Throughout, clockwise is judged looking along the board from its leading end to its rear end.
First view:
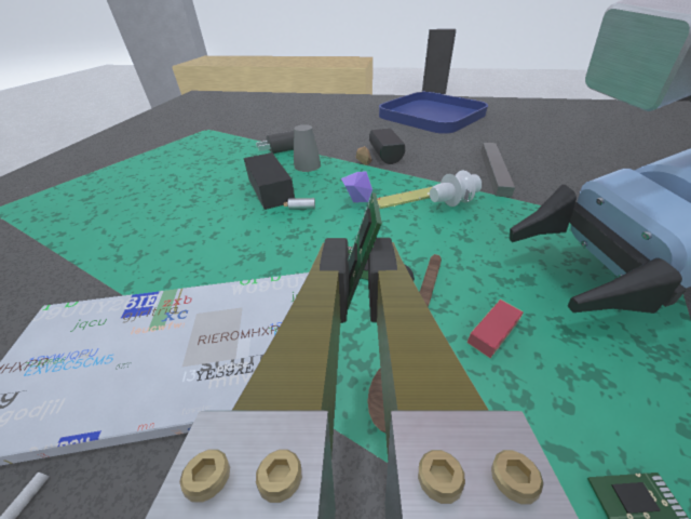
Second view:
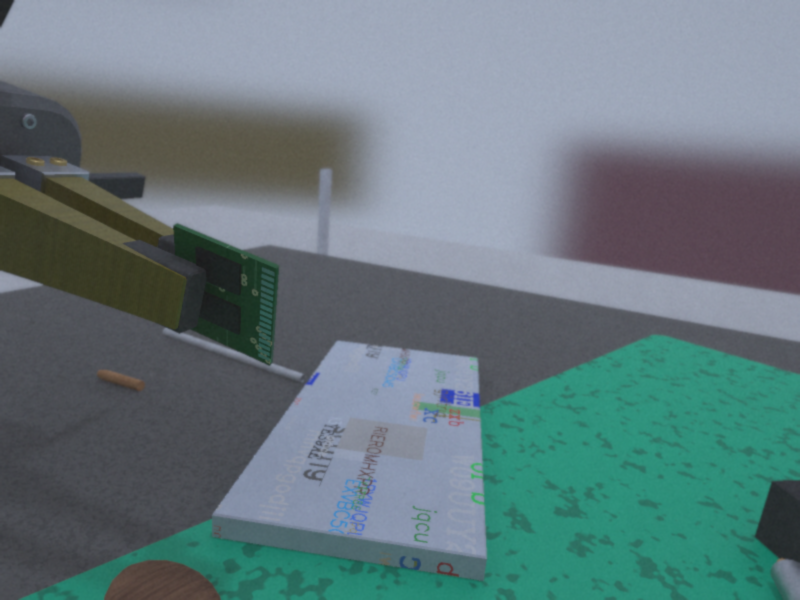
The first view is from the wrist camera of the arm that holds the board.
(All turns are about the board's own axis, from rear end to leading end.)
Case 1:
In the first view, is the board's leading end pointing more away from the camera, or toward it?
Away

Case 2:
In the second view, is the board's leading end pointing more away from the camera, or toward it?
Toward

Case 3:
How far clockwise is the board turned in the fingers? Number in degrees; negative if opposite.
-19
